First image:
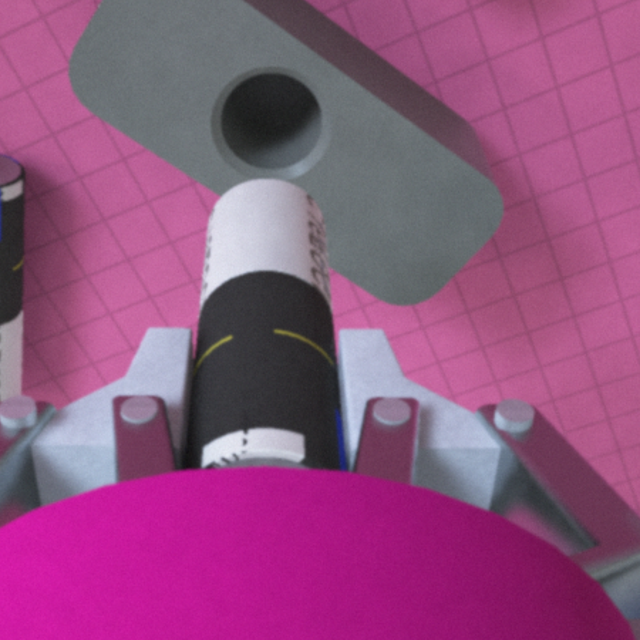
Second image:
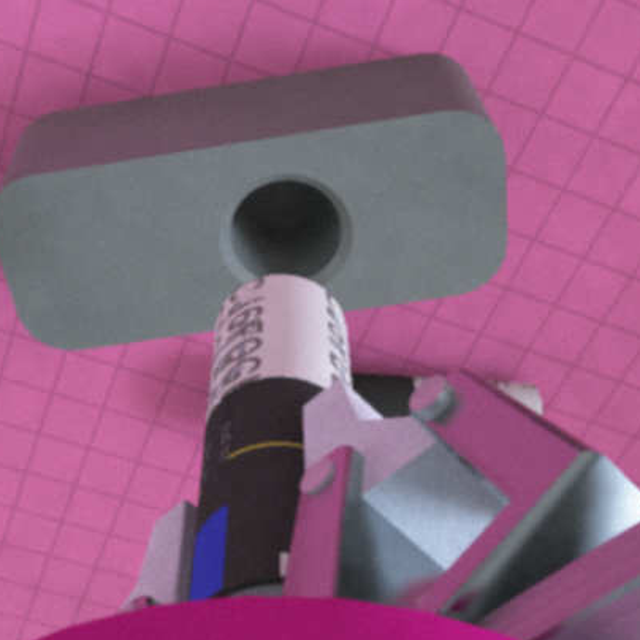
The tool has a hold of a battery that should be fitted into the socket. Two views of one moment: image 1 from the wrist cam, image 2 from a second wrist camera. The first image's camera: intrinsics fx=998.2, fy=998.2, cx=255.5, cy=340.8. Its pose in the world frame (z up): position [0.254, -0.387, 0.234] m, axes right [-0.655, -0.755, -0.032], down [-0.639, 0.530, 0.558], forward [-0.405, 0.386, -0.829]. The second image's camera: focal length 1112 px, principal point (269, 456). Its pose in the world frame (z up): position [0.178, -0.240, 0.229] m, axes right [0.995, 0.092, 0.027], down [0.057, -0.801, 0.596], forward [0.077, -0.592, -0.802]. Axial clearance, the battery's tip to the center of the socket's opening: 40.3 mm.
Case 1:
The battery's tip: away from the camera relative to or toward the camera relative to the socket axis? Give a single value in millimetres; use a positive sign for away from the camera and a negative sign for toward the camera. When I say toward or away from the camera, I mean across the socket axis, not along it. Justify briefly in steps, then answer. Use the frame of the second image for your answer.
The second image: tip at (280, 332), socket at (286, 237)
The first image: tip at (266, 230), socket at (271, 126)
Let g be the gap along the axis, d the offset away from the second image's camera, and s the offset to the right in the second image
s ≈ -2.3 mm
In the second image it looks 14.8 mm out along the axis: 0.43 g + 0.9 d + 0.01 s = 14.8
In the first image it looks 18.3 mm out along the axis: 0.37 g - 0.74 d - 0.56 s = 18.3
Solving: g = 40.4 mm, d = -2.8 mm
So: -2.8

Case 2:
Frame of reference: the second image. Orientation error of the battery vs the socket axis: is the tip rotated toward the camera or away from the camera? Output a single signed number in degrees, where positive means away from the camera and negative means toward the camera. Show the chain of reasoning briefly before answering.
If it were straight, the battery would be seen about 30° from end-on
It's seen about 30° from end-on
Its rear end leans 30 - 30 = 0°
So: 0

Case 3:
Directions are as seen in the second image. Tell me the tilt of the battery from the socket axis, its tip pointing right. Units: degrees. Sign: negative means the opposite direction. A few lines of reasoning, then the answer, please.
Tip at (280, 332)
50 mm back along its center line: (279, 532)
If it were straight, that would be at (295, 535)
The difference has a component of 15.3 px left
At about 8.03 px/mm, that's 15.3 / 8.03 = 1.9 mm
Its rear end leans asin(1.9 / 50) = 2° that way, so its tip points right
So: 2
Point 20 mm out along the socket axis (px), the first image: (269, 165)
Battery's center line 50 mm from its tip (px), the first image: (265, 410)
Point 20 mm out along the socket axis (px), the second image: (290, 287)
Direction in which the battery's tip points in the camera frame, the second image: [0.01, -0.59, 0.81]
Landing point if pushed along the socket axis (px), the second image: (273, 225)
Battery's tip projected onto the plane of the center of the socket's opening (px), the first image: (270, 142)
